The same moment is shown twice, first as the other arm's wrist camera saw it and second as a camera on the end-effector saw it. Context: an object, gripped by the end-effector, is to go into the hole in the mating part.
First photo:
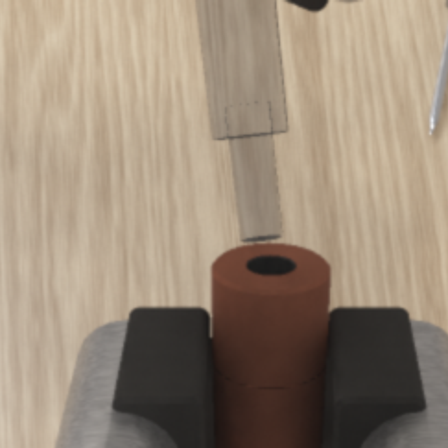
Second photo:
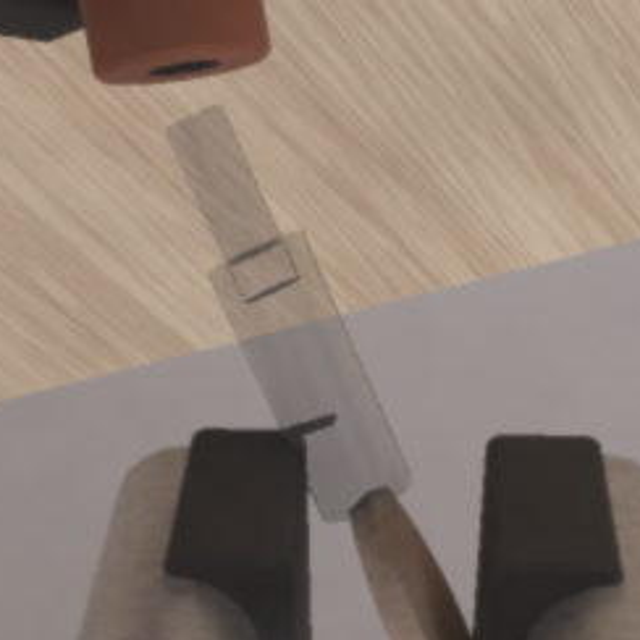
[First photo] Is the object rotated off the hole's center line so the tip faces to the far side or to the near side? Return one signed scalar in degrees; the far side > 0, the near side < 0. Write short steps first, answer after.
If it were straight, the object would be seen about 67° from end-on
It's seen about 83° from end-on
Its tail end leans 83 - 67 = 16° to the far side, so its tip points to the near side
=> -16

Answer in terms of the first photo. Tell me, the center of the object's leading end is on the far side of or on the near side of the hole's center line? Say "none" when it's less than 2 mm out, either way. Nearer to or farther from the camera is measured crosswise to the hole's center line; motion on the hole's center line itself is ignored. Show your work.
The first photo: tip at (261, 238), hole at (271, 265)
The second photo: tip at (192, 116), hole at (183, 68)
Let g be the gap along the axis, d the offset away from the first photo's camera, and s the offset to the right in the first photo
s ≈ -1.0 mm
In the first photo it looks 2.6 mm out along the axis: 0.91 g + 0.41 d = 2.6
In the second photo it looks 0.0 mm across the axis (right is positive): 0.7 d - 0.71 s = 0.0
Solving: g = 3.3 mm, d = -1.0 mm
=> none

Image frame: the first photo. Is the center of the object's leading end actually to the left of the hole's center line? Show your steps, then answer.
Tip at (261, 238), hole at (271, 265)
Gap along the axis ≈ 3.4 mm
Pushed straight in, it lands at (261, 269)
Its miss has a component of 9.7 px left
Scale that way ≈ 9.59 px/mm
Offset = 9.7 / 9.59 = 1.0 mm
=> Yes

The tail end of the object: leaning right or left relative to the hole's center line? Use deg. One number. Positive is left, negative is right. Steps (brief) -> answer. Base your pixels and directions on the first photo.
Tip at (261, 238)
20 mm back along its center line: (238, 28)
If it were straight, that would be at (264, 31)
The difference has a component of 26.2 px left
At about 10.72 px/mm, that's 26.2 / 10.72 = 2.4 mm
Its tail end leans asin(2.4 / 20) = 7° that way, so its tip points right
=> +7
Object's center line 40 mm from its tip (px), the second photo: (416, 604)
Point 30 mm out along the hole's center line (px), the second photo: (258, 486)
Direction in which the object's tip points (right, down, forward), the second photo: [-0.40, -0.85, -0.34]
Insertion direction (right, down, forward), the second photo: [-0.15, -0.96, -0.24]
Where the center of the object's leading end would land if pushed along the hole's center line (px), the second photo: (183, 65)

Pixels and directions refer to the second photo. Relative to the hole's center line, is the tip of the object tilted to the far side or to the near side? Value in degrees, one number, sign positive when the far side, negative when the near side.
-6

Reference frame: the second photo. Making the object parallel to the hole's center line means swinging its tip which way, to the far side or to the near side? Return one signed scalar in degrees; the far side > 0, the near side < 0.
+6
